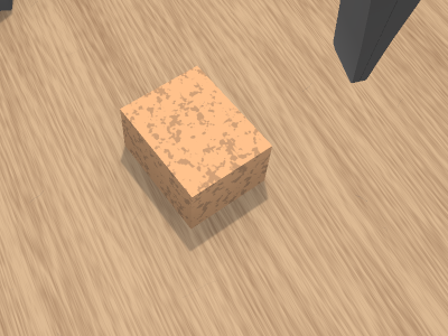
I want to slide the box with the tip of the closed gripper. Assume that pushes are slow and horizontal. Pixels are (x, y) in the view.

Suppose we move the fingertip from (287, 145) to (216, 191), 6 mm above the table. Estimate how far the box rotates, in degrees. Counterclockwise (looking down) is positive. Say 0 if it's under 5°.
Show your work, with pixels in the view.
In the view, it goes mostly left.
The center of mass is at (194, 145). Projected to the push's height, it's at (193, 157).
The push's line passes below the center of mass.
Pushing left, below the center of mass, turns it clockwise.
Answer: -40
